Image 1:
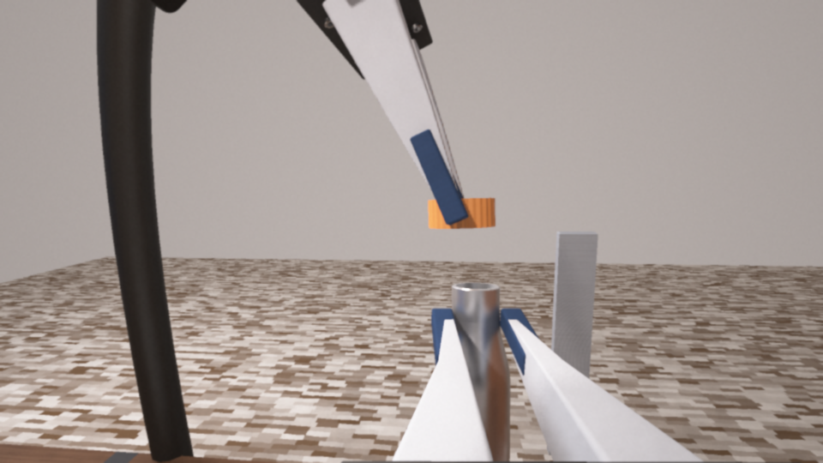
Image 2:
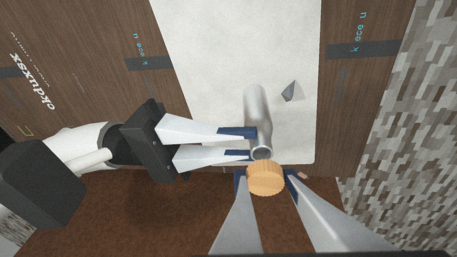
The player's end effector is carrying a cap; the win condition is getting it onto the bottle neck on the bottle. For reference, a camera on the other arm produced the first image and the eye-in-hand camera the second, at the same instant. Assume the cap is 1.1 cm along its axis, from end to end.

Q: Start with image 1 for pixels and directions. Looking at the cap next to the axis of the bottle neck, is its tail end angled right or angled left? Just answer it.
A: Left
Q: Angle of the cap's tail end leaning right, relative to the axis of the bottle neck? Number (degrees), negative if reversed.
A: -2
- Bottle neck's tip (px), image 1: (475, 285)
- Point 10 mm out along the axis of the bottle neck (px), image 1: (475, 261)
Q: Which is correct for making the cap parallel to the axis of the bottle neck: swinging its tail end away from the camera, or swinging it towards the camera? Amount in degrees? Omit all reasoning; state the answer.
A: Away, 2°
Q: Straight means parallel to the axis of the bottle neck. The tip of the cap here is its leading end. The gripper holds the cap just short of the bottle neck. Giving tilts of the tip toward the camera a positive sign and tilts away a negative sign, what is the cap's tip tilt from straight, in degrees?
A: -2°
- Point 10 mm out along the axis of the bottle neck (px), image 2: (263, 163)
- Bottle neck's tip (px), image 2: (261, 154)
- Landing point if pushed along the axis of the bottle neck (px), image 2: (261, 149)
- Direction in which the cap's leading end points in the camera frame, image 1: [0.03, 1.00, 0.06]
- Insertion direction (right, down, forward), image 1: [0.00, 1.00, 0.02]
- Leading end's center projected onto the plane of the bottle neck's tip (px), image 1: (461, 285)
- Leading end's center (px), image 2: (264, 172)
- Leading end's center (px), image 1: (461, 226)
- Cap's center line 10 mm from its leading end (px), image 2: (264, 182)
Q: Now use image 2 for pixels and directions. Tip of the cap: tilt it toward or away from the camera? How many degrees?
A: Toward, 2°
